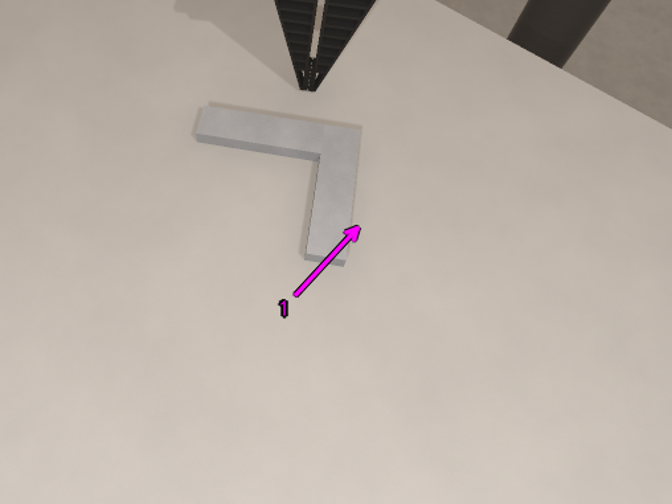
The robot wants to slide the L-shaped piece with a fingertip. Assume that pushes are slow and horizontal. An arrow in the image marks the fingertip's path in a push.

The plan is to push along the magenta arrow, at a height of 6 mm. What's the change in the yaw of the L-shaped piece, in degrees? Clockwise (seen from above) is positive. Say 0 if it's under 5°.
-18
